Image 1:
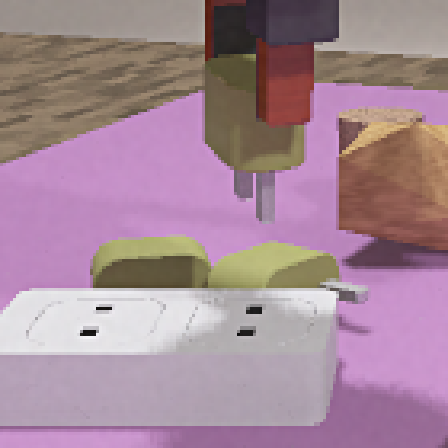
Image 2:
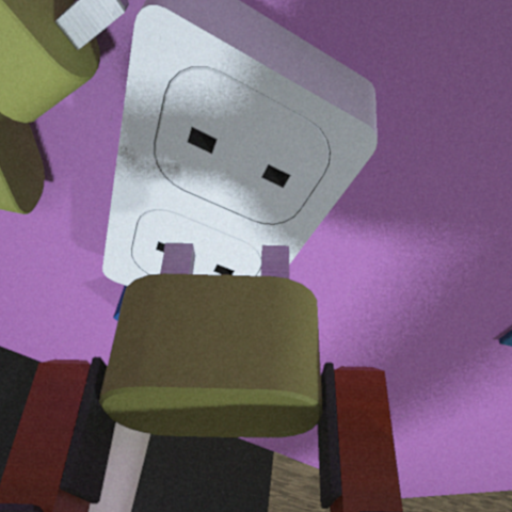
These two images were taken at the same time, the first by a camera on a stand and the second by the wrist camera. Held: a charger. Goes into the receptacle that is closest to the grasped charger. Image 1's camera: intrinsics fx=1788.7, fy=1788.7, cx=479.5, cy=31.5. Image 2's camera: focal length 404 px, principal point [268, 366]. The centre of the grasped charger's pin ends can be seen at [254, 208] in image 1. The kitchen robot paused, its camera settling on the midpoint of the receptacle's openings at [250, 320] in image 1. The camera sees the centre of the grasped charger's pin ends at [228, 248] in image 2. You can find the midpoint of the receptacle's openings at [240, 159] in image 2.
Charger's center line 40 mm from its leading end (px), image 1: [254, 77]
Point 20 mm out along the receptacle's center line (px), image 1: [249, 255]
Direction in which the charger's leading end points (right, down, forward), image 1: [-0.03, 0.97, 0.23]
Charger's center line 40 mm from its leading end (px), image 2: [214, 408]
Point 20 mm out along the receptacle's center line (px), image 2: [229, 208]
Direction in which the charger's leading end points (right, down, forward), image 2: [0.02, -0.88, 0.47]
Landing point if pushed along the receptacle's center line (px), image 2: [247, 156]
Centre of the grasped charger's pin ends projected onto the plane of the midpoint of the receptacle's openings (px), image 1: [255, 321]

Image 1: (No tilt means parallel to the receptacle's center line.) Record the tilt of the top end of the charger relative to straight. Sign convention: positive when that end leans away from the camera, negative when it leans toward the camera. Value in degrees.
-5.0°

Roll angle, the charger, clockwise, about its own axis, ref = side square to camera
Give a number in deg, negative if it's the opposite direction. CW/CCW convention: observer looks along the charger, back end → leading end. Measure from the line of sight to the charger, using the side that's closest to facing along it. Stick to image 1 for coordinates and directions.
-17.3

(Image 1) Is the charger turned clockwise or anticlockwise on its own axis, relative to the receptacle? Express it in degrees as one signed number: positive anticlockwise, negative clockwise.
23.7

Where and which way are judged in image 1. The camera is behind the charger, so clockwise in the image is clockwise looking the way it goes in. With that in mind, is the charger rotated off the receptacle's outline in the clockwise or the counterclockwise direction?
It's rotated off in the counterclockwise direction.

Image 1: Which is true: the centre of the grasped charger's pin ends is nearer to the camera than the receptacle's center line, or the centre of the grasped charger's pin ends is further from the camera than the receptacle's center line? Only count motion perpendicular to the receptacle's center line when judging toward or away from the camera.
Nearer

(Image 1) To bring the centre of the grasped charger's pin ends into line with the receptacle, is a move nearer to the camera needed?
No

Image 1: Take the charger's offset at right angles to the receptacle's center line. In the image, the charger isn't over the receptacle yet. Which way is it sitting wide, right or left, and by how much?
Right, 1.4 mm

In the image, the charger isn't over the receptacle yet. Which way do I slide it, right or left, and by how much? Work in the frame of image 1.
Left, 1.4 mm
